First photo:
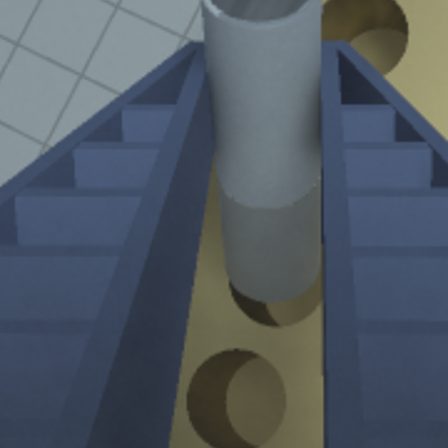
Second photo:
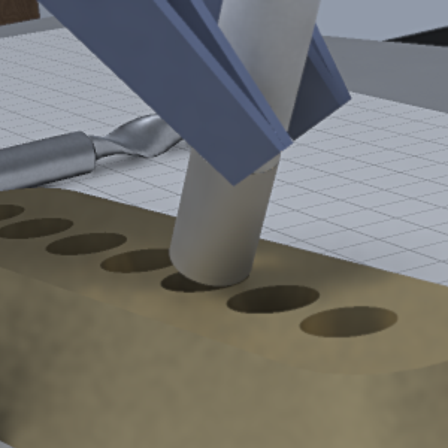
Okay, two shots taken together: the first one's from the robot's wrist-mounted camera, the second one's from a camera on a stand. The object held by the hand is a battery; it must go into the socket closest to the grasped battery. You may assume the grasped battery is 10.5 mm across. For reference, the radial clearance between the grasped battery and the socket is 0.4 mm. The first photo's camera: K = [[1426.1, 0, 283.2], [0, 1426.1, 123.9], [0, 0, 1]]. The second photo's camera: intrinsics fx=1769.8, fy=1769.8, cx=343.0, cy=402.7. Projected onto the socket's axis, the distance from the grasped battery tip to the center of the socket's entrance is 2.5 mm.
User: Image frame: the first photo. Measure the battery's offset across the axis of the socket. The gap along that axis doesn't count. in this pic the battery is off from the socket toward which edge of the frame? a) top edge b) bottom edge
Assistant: a
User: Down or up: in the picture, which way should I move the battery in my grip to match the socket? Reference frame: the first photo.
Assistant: down
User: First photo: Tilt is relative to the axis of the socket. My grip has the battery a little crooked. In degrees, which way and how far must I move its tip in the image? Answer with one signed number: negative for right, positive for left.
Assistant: -9°
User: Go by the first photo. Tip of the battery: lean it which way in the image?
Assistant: Right
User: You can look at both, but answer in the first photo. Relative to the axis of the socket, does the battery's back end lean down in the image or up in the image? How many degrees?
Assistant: 27° up
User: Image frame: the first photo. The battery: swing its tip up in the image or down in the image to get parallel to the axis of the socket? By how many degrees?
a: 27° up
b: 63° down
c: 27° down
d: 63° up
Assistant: a
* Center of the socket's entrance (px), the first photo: [278, 276]
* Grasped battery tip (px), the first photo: [272, 263]
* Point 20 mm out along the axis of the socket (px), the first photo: [236, 257]
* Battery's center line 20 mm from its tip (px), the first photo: [267, 152]
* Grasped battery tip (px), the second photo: [210, 260]
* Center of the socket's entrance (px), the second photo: [204, 278]
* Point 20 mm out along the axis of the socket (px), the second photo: [186, 121]
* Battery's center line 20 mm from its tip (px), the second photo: [241, 131]
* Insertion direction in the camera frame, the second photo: [0.09, 0.93, 0.35]
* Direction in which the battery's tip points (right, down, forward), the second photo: [-0.23, 0.71, 0.67]
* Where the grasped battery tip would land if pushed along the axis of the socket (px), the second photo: [212, 279]
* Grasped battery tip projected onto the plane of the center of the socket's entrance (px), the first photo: [277, 265]
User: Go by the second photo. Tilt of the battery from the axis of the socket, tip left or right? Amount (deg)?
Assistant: 15° left
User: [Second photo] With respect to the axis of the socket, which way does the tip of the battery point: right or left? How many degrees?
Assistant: 15° left
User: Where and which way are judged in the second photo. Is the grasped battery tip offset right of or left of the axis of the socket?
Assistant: Right
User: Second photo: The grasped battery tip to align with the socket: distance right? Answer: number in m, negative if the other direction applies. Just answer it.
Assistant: -0.0010
